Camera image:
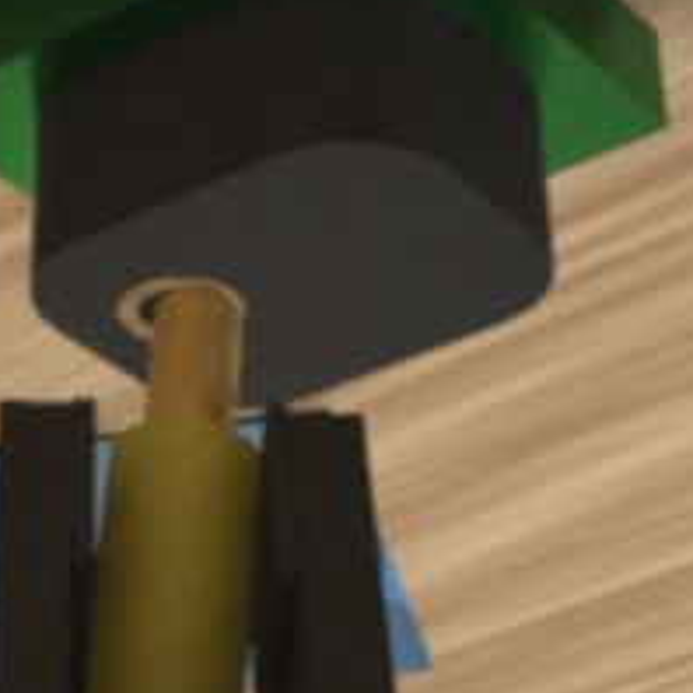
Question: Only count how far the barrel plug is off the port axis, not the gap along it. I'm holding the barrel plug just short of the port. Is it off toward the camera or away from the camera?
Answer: It's off toward the camera.
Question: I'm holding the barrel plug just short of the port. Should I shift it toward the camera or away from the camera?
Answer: I should shift it away from the camera.
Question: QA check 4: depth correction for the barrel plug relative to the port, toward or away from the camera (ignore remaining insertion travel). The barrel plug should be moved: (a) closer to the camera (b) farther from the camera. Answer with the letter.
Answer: b
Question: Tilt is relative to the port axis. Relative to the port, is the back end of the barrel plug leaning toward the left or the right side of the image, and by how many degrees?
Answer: Toward the left side, 4 degrees
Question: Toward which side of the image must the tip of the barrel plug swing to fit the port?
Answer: Left
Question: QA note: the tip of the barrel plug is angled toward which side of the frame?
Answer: Right
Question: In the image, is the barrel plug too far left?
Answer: No
